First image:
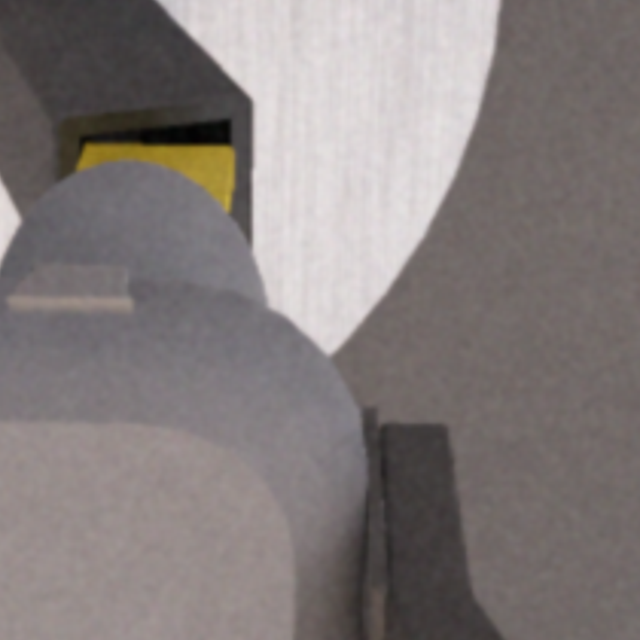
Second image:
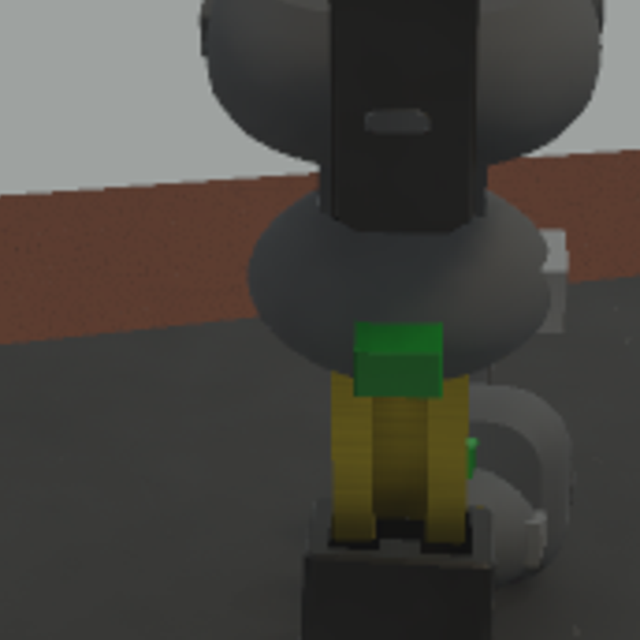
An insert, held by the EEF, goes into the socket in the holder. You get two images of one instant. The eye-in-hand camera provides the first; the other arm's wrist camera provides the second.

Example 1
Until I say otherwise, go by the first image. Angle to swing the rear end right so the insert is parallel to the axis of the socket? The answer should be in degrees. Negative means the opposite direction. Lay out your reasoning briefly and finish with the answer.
Tip at (160, 210)
50 mm back along its center line: (82, 557)
If it were straight, that would be at (403, 552)
The difference has a component of 308.8 px left
At about 17.3 px/mm, that's 308.8 / 17.3 = 17.8 mm
Its rear end leans asin(17.8 / 50) = 21° that way, so its tip points right
Answer: 21
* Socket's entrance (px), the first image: (157, 199)
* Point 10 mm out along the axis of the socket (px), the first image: (192, 248)
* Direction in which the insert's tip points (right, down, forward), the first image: [0.01, -0.35, 0.94]
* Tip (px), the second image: (400, 502)
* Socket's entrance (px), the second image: (401, 529)
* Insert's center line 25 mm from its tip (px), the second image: (402, 274)
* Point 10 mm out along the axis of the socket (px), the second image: (405, 424)
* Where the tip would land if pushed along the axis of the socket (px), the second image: (399, 530)
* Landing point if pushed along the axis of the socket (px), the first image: (152, 198)
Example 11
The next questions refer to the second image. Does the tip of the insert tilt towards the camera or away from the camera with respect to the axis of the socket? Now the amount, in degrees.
Away, 21°
